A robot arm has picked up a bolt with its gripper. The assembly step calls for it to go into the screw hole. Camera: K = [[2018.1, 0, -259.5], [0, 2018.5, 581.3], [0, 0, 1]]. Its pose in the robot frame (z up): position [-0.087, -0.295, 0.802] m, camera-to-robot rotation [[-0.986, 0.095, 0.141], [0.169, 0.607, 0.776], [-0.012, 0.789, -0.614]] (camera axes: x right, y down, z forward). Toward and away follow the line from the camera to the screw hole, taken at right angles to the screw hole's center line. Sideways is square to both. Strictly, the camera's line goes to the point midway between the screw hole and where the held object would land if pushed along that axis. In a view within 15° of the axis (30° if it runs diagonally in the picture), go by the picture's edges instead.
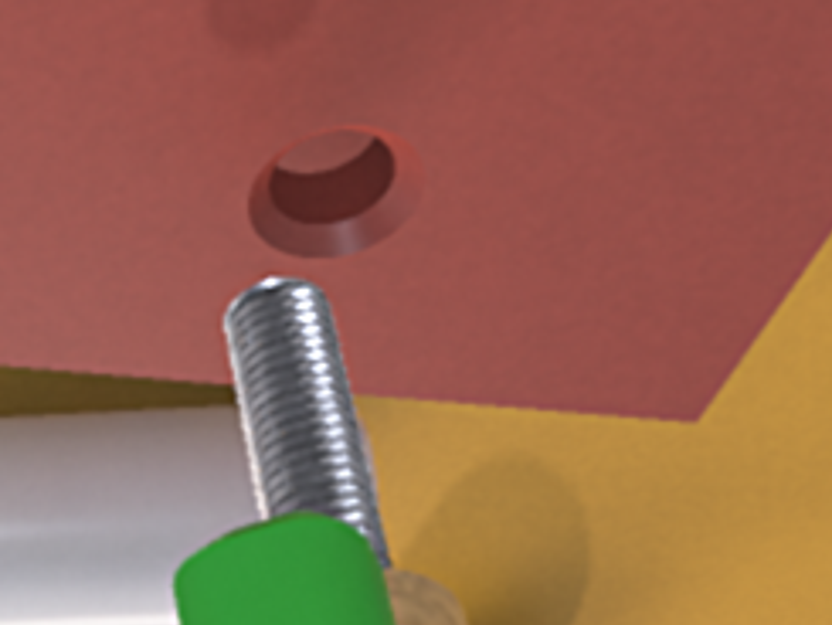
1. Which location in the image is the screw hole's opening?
(336, 194)
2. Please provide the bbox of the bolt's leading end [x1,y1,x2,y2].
[224, 274, 328, 347]
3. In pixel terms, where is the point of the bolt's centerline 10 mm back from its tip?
(310, 470)
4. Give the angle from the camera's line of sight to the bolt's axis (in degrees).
46 degrees
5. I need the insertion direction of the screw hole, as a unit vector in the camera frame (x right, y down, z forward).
[0.01, -0.79, 0.61]
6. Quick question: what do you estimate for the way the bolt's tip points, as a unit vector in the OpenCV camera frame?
[0.01, -0.79, 0.61]
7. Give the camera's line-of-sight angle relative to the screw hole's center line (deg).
43 degrees
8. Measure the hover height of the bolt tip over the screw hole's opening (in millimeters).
6.0 mm
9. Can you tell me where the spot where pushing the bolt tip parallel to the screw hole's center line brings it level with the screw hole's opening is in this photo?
(257, 225)
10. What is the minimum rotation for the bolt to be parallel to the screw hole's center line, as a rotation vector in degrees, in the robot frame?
[0, 0, 0]
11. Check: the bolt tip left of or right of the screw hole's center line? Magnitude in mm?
Left, 3.9 mm
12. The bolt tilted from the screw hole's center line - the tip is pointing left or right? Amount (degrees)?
0 degrees
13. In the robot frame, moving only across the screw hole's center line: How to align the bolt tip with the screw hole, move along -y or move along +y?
-y
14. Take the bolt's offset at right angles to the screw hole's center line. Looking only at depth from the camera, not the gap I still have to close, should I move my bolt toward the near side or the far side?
Toward the near side.
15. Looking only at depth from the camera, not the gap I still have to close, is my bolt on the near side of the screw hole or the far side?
It's on the far side.
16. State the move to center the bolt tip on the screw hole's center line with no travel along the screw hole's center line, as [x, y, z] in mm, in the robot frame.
[-3.7, -1.4, 0.0]
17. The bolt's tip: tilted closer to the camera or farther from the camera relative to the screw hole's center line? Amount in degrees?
0 degrees
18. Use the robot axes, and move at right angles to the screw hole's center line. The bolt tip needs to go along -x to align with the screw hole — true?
Yes
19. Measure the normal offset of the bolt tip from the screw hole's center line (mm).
3.9 mm
